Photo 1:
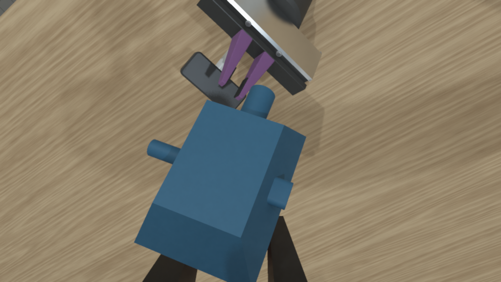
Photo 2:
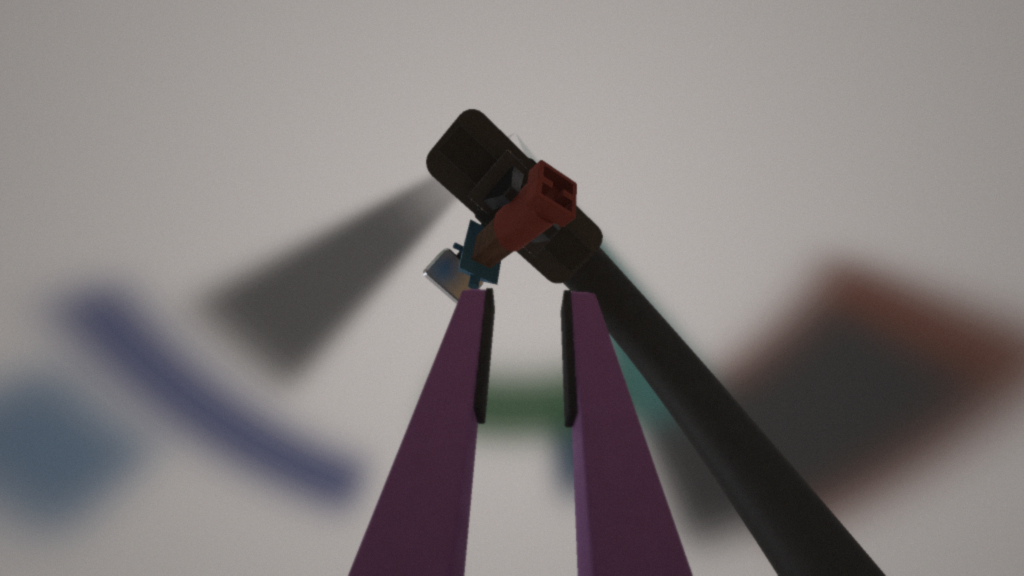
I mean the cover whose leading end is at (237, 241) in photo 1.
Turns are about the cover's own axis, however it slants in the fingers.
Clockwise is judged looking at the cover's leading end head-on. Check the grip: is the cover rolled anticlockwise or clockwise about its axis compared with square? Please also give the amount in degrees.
Anticlockwise, 19°

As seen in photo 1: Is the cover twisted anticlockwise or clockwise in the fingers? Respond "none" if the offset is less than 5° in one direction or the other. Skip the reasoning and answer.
Clockwise

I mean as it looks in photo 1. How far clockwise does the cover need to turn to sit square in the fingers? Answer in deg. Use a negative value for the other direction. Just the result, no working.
-19
